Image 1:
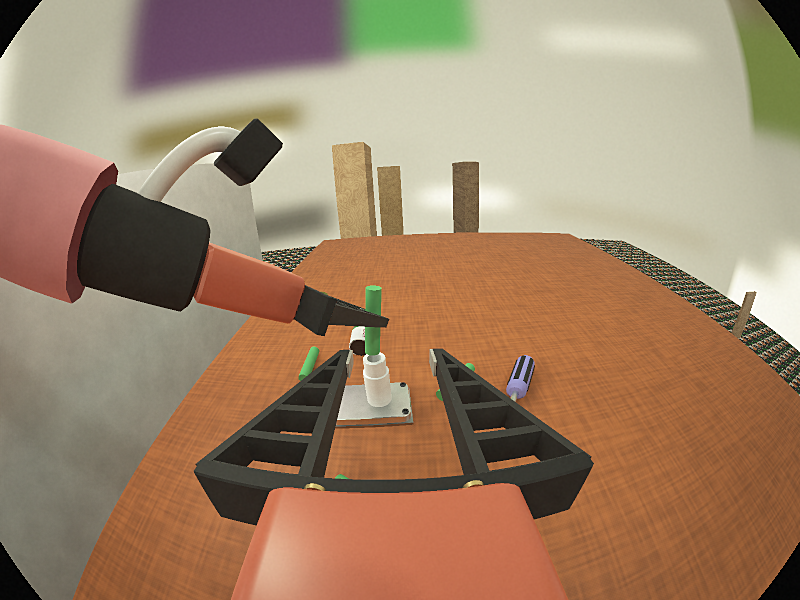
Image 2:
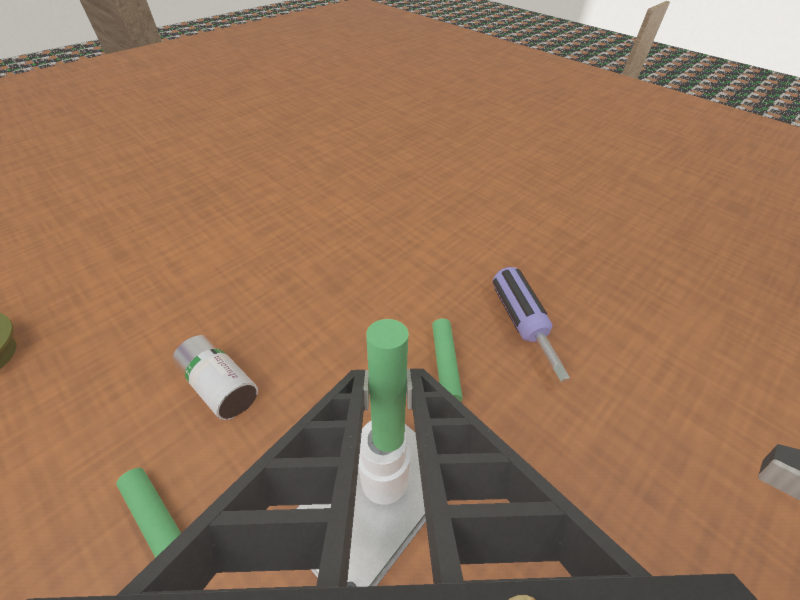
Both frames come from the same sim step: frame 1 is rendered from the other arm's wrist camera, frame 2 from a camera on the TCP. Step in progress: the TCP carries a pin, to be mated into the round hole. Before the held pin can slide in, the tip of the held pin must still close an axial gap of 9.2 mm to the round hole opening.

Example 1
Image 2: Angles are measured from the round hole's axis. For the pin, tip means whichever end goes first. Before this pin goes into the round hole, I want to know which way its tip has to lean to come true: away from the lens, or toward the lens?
Away from the lens
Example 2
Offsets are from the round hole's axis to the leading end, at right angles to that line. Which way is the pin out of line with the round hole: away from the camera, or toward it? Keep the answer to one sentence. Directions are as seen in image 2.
It is out of line toward the camera.
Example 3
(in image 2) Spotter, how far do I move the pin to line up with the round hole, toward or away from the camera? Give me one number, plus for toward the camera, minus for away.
-3 mm
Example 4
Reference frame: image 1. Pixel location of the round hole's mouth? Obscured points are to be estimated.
[374, 357]
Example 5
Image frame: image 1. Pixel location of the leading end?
[372, 351]
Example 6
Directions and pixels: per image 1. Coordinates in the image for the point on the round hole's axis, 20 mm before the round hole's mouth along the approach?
[371, 339]
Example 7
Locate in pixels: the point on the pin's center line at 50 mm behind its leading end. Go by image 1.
[373, 296]
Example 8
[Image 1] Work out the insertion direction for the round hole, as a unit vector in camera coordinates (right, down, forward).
[0.05, 0.90, 0.43]
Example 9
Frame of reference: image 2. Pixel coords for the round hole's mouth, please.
[382, 439]
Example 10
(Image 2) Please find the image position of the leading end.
[388, 436]
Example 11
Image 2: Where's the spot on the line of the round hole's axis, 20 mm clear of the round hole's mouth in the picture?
[382, 418]
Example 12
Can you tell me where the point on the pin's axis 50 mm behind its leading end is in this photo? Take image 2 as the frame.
[387, 349]
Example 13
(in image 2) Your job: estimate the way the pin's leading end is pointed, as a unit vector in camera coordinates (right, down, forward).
[-0.01, 0.76, 0.64]
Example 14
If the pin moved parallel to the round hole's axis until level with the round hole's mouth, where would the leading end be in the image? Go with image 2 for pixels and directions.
[388, 445]
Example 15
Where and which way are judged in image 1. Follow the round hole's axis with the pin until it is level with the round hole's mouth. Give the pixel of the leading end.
[373, 360]
